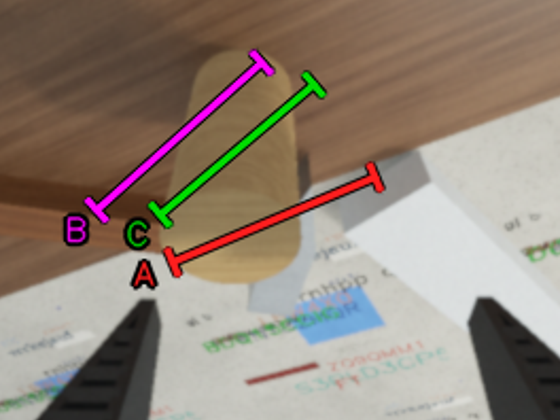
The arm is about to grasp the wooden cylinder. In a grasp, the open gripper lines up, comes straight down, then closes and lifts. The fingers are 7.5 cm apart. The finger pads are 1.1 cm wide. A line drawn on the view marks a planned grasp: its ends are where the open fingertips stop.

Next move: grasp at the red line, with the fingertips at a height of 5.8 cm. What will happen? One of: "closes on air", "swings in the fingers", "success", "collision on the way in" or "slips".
success
